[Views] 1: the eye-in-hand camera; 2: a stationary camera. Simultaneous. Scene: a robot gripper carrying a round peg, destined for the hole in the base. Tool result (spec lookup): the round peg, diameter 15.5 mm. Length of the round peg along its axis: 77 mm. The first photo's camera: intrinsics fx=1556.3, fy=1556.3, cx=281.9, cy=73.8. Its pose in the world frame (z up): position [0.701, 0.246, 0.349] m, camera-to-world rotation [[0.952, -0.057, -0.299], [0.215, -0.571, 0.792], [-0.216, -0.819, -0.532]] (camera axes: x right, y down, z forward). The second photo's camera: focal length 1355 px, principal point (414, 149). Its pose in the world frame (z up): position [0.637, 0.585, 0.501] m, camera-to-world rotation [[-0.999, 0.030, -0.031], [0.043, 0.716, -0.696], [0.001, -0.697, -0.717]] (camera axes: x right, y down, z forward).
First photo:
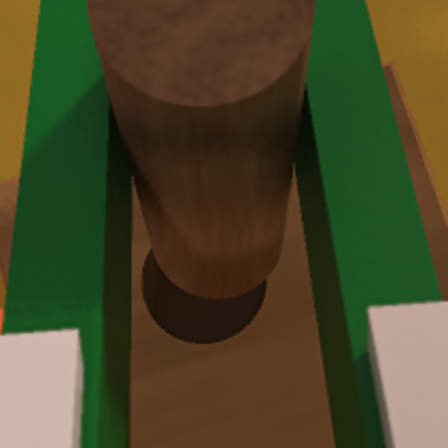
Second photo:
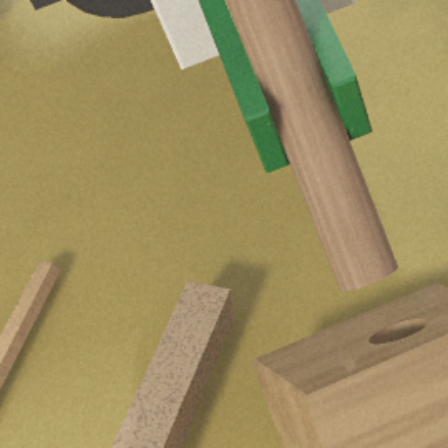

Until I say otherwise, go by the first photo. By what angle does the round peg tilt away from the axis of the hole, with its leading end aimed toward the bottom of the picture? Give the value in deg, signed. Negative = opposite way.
+0.5

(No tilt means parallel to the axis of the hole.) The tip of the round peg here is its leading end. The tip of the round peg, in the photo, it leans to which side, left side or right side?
left

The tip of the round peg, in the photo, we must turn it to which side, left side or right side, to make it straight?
right

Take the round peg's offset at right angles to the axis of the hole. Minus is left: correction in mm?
-2.7 mm

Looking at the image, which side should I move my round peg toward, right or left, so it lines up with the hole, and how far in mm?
Left, 2.7 mm

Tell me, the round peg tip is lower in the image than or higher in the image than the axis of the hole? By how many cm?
Higher, 0.29 cm

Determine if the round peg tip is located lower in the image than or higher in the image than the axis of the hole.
Higher
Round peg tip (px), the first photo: (217, 232)
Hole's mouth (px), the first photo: (203, 280)
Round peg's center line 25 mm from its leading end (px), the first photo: (214, 180)
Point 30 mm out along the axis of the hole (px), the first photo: (183, 232)
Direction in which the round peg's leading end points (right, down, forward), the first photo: [-0.03, 0.30, 0.95]
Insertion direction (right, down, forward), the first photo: [0.02, 0.29, 0.96]
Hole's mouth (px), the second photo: (398, 331)
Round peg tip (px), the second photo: (368, 277)
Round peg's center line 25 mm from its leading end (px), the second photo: (332, 183)
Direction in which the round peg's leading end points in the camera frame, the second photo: [0.35, 0.93, 0.15]
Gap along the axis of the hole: 1.60 cm
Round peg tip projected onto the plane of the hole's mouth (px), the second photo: (388, 337)
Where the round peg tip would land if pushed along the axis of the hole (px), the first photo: (225, 257)
